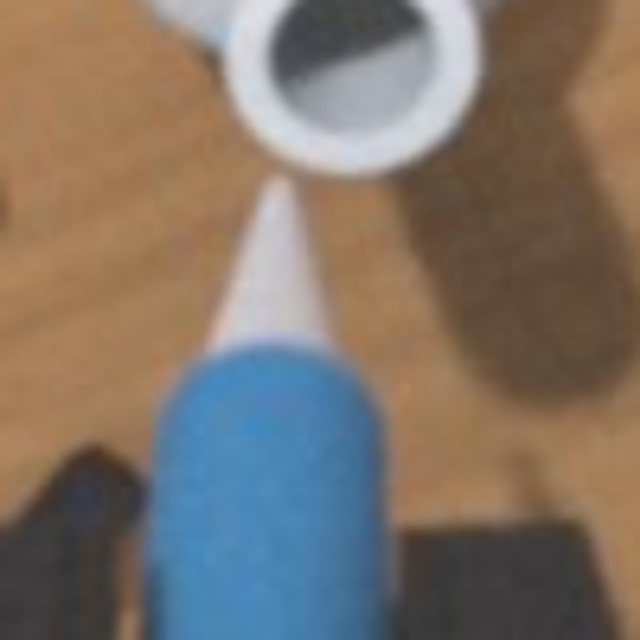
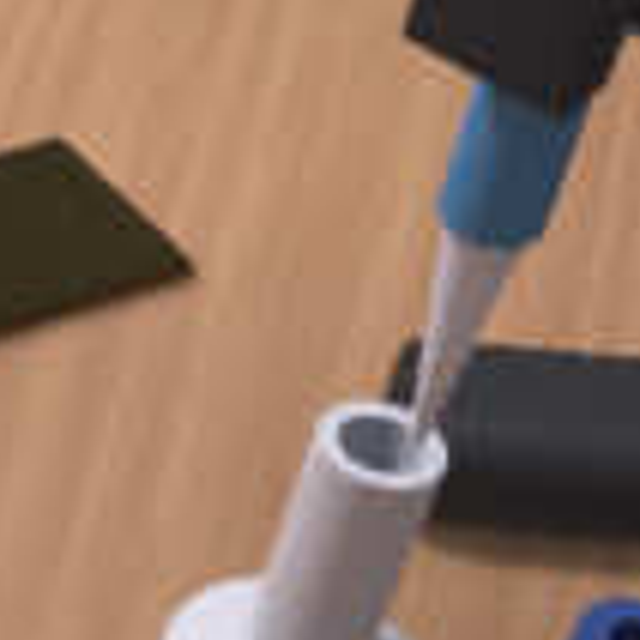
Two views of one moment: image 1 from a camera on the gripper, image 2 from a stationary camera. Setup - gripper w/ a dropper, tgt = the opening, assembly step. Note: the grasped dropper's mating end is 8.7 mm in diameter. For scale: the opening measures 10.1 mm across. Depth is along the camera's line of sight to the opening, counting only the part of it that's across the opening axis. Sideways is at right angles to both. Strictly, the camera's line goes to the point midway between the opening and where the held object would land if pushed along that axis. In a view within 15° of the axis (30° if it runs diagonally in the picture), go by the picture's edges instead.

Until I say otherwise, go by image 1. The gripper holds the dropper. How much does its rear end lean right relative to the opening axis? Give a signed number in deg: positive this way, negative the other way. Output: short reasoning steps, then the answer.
Tip at (279, 193)
30 mm back along its center line: (271, 431)
If it were straight, that would be at (297, 439)
The difference has a component of 25.4 px left
At about 20.46 px/mm, that's 25.4 / 20.46 = 1.2 mm
Its rear end leans asin(1.2 / 30) = 2° that way, so its tip points right
Final answer: -2
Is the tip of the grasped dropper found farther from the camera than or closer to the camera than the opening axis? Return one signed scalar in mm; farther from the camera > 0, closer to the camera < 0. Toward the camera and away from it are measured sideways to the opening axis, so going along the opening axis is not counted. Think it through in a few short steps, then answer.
Image 1: tip at (279, 193), opening at (352, 56)
Image 2: tip at (417, 437), opening at (381, 444)
Let g be the gap along the axis, d the offset away from image 1's camera, and s the offset to the right in image 1
s ≈ -5.0 mm
In image 1 it looks 7.2 mm out along the axis: 0.37 g + 0.93 d + 0.03 s = 7.2
In image 2 it looks 1.9 mm out along the axis: 0.79 g - 0.18 d + 0.59 s = 1.9
Solving: g = 7.3 mm, d = 5.0 mm
Final answer: 5.0
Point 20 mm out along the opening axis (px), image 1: (371, 194)
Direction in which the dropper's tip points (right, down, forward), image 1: [0.02, -0.29, 0.96]
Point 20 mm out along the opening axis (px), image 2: (431, 308)
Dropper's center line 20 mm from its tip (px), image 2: (463, 299)
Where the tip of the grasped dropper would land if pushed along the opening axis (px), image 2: (398, 486)
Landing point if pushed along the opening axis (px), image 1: (275, 142)
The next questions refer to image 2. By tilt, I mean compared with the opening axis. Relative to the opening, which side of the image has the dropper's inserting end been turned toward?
Right
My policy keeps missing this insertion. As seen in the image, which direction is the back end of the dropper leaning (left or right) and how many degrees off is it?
Left, 2 degrees
